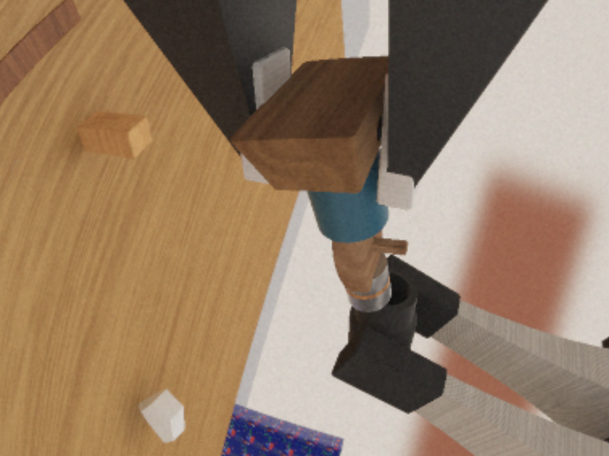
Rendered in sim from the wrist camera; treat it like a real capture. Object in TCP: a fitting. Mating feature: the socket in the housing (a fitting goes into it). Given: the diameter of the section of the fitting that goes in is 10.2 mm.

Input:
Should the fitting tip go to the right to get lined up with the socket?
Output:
yes

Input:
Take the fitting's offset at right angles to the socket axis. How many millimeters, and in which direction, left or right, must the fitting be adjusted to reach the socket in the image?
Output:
4.0 mm, right

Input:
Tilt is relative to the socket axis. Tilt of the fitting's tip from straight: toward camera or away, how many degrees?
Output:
Away, 5.4°

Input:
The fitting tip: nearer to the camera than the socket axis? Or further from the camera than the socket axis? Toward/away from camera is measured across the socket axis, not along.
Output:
nearer

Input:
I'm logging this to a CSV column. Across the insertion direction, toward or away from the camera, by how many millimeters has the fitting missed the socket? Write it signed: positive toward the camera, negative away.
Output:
3.9
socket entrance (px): (387, 288)
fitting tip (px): (369, 295)
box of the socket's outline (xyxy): [365, 272, 409, 305]
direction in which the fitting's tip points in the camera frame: [0.20, 0.62, 0.76]
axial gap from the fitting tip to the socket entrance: 1.1 mm
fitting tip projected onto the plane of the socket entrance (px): (369, 298)
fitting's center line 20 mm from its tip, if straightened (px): (376, 227)
